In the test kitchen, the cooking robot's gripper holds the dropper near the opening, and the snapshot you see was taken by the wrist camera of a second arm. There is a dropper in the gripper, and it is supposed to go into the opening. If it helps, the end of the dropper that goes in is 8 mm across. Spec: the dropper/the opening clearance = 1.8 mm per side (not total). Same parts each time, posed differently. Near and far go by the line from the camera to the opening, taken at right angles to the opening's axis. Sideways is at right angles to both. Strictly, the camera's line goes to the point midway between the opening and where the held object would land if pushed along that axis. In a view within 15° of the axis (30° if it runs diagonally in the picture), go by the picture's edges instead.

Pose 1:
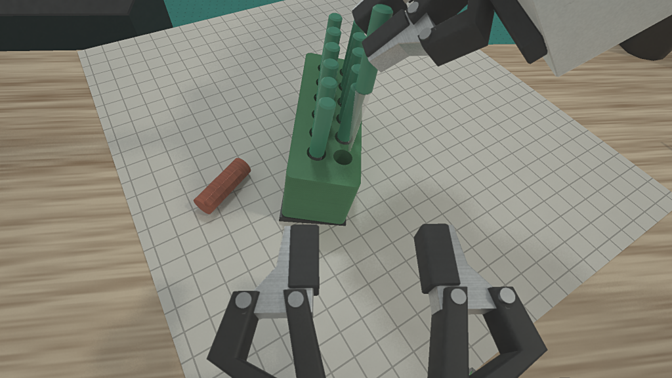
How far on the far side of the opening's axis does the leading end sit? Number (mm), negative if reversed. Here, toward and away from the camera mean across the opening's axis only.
1.5
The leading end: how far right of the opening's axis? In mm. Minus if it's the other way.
2.3
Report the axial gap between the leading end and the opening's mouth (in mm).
5.3 mm

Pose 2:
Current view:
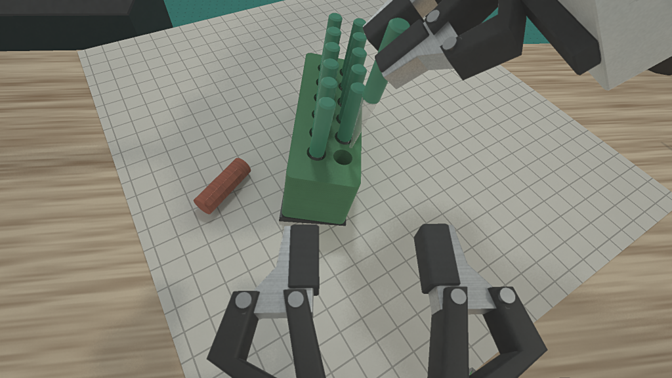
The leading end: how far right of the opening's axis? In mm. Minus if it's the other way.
2.4
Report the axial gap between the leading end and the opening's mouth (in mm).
9.8 mm

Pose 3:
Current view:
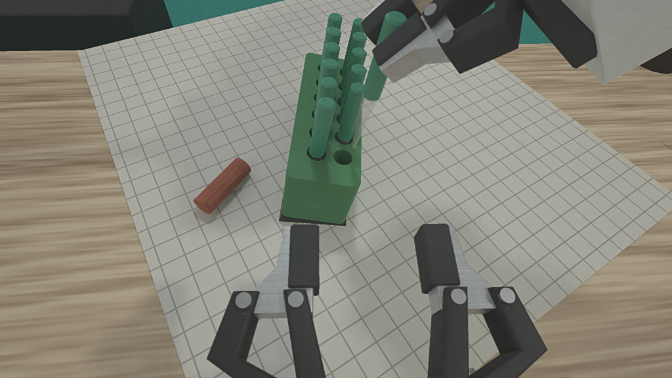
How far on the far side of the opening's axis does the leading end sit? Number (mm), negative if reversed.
-0.1
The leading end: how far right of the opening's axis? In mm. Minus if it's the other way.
3.9
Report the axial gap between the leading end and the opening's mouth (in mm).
10.9 mm

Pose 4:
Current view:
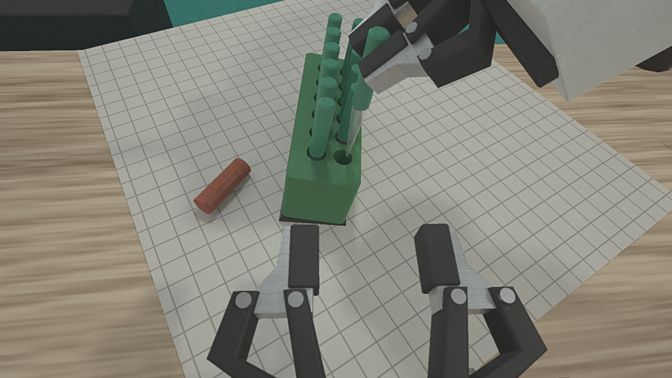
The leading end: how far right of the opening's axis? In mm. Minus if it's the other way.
2.0
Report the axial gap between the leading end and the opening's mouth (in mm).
2.4 mm

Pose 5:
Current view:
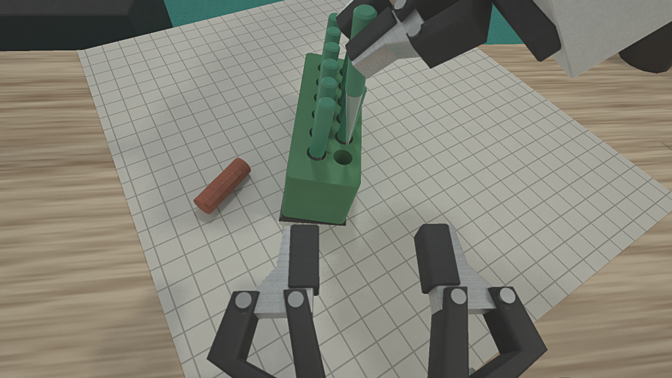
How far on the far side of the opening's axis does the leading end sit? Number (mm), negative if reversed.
0.0
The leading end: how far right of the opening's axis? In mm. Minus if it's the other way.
-0.1
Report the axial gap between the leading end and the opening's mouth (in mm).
11.8 mm

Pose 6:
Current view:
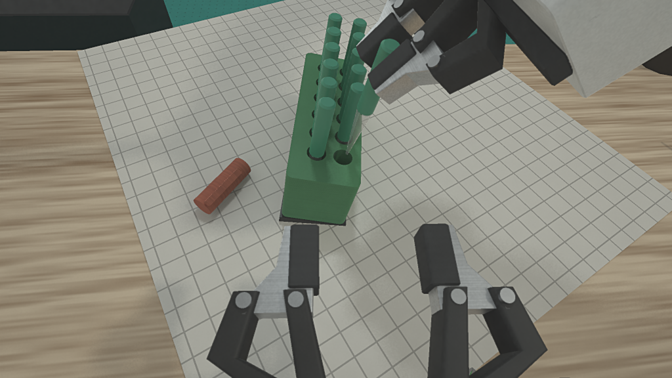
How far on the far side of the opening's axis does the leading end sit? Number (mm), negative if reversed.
3.4
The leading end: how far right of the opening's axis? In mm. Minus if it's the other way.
1.5
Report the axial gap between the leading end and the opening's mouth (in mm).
0.2 mm

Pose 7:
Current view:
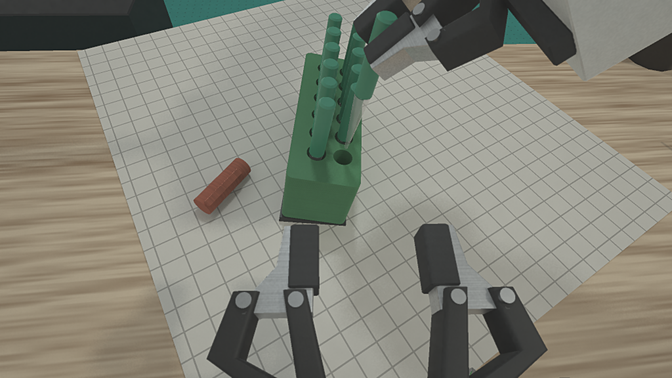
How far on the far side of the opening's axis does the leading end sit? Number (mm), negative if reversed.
0.0
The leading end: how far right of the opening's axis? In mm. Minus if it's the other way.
0.0
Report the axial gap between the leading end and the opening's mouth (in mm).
8.5 mm

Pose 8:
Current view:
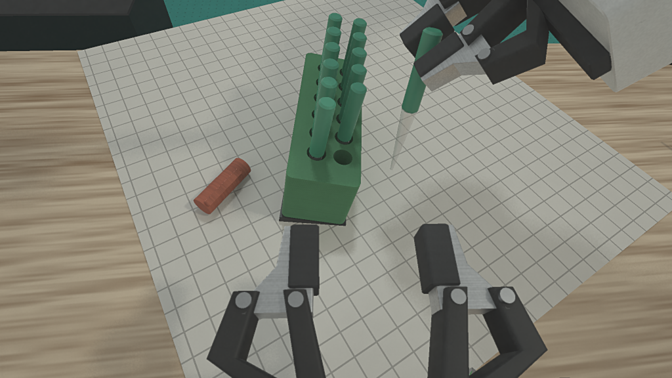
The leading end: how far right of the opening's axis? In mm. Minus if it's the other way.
29.0
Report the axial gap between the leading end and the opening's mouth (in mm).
1.7 mm
